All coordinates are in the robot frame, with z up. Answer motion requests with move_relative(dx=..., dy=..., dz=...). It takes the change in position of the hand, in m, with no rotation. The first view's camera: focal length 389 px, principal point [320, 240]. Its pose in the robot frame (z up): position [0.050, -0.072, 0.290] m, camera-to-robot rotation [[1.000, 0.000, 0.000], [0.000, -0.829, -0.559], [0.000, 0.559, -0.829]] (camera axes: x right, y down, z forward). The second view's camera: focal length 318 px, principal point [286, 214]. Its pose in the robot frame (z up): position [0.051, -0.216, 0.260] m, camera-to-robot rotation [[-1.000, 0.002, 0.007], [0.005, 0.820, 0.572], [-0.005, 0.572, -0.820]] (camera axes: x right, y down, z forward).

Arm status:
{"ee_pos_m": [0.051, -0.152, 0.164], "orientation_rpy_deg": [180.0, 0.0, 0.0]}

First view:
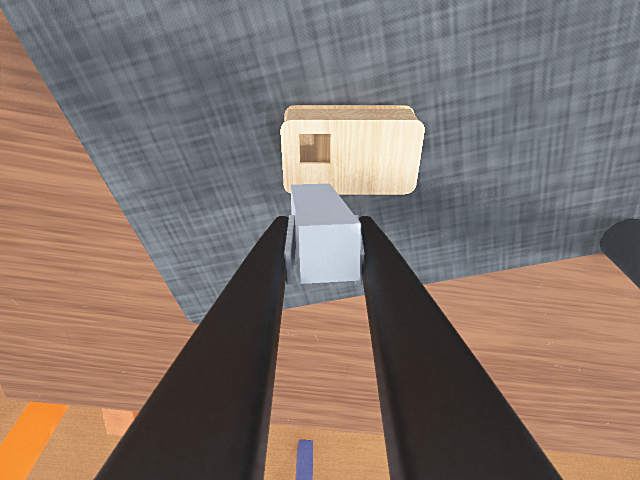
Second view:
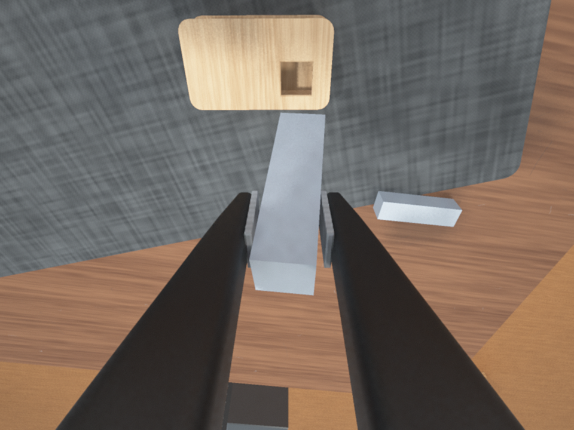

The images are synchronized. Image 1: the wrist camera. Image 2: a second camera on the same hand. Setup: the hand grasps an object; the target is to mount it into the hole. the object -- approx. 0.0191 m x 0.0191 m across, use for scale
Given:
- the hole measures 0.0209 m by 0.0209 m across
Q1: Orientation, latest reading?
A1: [180.0, 0.0, 0.0]
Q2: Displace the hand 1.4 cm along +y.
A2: move_relative(dx=0.000, dy=0.014, dz=0.000)
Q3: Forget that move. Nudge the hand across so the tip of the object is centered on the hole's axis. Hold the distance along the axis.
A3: move_relative(dx=0.001, dy=-0.005, dz=0.000)
